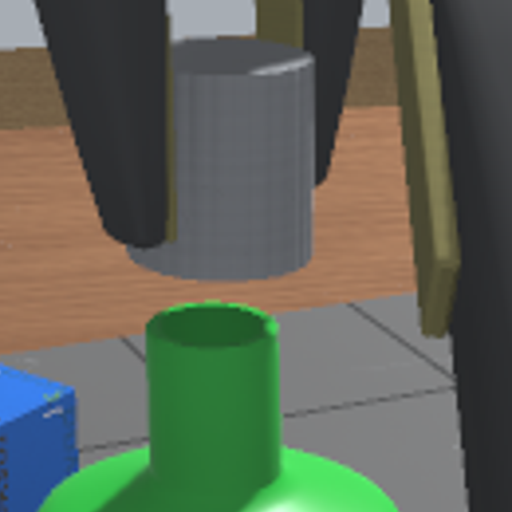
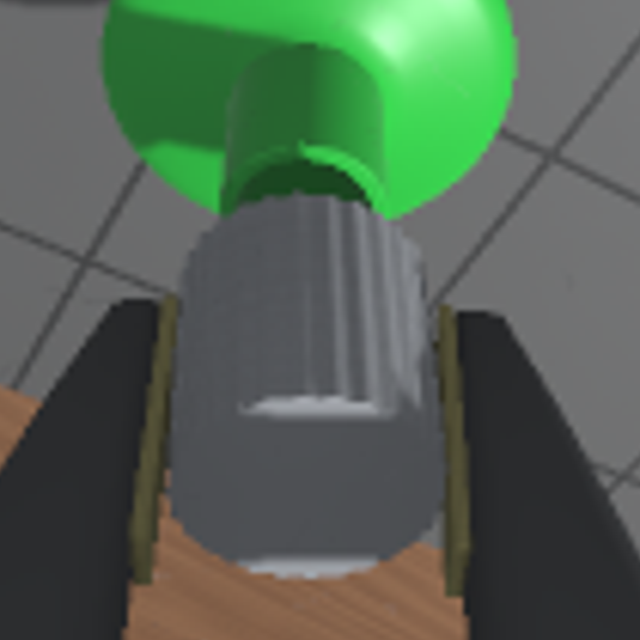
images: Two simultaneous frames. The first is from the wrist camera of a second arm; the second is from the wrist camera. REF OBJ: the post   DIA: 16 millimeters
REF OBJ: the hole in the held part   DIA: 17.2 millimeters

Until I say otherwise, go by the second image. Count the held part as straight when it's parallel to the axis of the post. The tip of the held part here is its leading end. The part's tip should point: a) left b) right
b
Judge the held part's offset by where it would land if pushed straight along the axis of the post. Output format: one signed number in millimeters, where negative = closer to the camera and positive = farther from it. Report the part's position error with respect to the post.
1
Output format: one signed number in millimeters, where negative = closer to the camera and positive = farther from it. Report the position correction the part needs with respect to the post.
-1
